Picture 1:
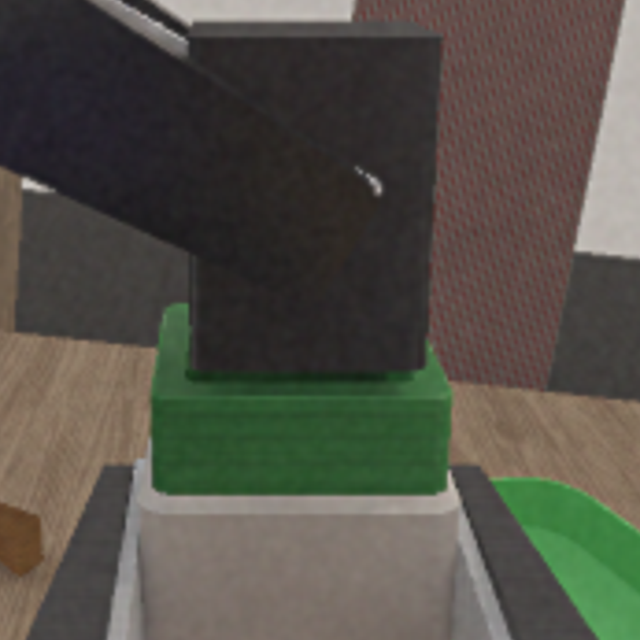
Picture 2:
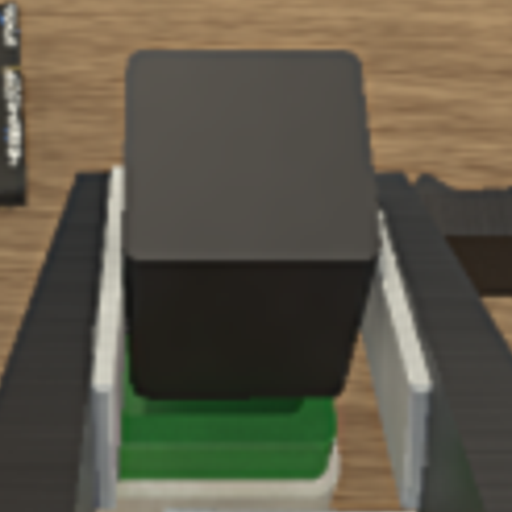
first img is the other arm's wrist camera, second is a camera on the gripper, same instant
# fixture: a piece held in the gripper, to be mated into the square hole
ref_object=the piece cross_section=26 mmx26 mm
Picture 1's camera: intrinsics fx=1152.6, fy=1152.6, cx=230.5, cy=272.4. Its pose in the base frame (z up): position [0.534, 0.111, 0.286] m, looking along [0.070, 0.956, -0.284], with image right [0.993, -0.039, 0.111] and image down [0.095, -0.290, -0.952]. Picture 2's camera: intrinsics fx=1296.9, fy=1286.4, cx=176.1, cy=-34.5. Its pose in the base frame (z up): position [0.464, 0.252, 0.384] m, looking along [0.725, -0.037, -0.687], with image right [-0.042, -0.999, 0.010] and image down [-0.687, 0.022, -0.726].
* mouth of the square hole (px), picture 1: (294, 344)
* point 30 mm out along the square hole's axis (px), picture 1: (298, 102)
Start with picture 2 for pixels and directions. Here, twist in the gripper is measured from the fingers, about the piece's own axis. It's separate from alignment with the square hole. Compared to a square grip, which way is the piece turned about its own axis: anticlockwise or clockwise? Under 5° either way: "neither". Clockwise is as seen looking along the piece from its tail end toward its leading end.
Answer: neither
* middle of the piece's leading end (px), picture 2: (235, 298)
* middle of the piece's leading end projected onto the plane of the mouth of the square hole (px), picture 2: (234, 310)
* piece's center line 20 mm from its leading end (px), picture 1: (305, 166)
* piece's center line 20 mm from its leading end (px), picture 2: (241, 221)
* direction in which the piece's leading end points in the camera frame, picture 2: [0.00, 0.65, 0.76]
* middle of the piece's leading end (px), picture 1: (302, 332)
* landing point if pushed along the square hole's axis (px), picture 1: (301, 358)
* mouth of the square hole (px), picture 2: (195, 314)
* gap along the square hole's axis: 3.3 mm
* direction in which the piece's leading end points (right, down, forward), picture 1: [0.00, 0.96, 0.28]
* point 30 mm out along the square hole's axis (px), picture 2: (199, 196)
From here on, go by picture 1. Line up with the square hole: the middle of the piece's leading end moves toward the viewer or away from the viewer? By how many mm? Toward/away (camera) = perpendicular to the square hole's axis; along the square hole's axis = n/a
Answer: 4.9 mm away
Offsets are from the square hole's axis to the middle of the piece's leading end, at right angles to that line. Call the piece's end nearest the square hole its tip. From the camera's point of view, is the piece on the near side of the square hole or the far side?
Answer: The near side.
